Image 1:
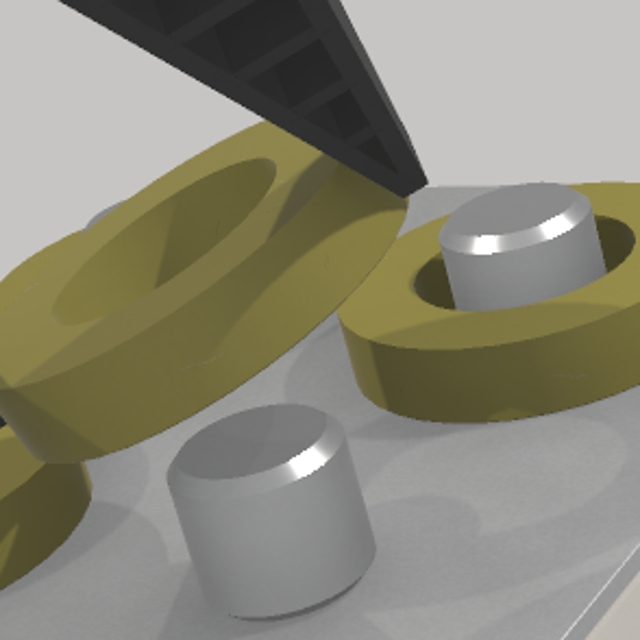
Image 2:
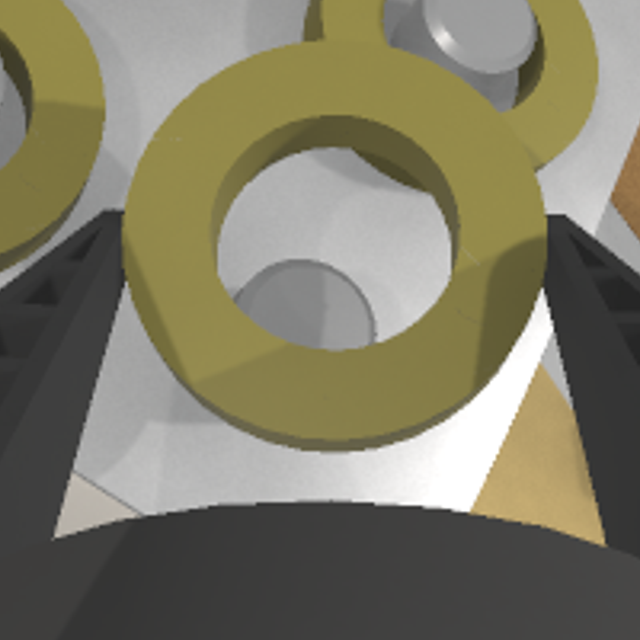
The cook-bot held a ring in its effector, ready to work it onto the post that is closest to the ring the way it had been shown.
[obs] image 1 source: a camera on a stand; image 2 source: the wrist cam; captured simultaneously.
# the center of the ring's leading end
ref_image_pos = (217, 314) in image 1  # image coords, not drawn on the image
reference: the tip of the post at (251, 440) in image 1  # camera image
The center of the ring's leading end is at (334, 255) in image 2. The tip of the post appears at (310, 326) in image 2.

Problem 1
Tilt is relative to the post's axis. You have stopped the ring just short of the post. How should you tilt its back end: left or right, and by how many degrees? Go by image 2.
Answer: Right, 19°
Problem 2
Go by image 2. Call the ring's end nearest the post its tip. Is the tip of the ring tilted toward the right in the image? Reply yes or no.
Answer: yes
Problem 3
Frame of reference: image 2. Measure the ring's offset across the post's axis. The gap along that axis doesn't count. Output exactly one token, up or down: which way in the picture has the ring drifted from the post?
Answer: up
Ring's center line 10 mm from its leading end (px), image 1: (175, 256)
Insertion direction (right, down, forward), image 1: [0.23, 0.91, 0.34]
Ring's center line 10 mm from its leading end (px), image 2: (334, 234)
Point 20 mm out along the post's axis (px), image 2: (351, 293)
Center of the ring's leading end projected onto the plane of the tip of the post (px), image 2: (303, 284)
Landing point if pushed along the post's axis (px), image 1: (247, 419)
